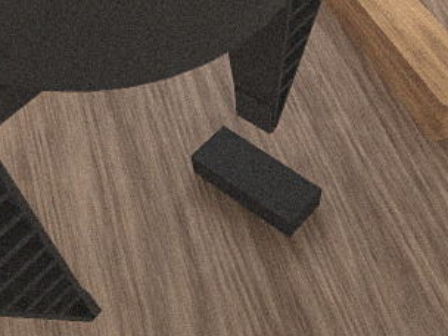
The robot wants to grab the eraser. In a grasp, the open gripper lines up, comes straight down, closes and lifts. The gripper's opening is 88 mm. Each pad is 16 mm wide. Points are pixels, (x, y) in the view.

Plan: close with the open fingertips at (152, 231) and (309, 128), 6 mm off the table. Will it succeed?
Yes
